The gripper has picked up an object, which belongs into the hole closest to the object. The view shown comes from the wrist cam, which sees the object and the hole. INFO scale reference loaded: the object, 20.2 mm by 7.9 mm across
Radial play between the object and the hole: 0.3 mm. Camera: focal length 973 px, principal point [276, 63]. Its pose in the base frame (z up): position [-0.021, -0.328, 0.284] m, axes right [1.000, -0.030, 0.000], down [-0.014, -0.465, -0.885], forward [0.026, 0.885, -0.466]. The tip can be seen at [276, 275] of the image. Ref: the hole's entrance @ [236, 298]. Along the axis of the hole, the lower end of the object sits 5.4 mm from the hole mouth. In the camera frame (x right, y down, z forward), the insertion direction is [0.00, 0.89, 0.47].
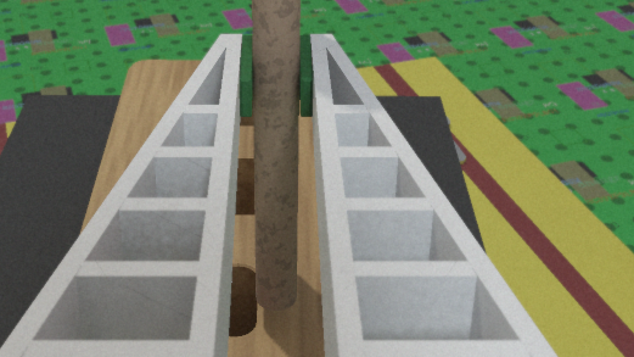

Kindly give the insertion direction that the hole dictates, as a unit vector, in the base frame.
[0.00, 0.00, -1.00]
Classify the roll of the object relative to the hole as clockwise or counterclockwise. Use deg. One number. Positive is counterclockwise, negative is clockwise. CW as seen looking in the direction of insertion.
0
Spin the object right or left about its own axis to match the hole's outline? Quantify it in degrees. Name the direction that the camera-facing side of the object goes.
0 degrees
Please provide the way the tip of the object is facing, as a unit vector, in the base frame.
[0.00, 0.00, -1.00]
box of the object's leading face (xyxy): [255, 243, 296, 310]
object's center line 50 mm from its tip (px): [276, 51]
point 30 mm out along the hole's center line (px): [233, 173]
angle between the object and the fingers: 90 degrees
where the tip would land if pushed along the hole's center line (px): [276, 296]
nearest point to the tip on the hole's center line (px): [235, 277]
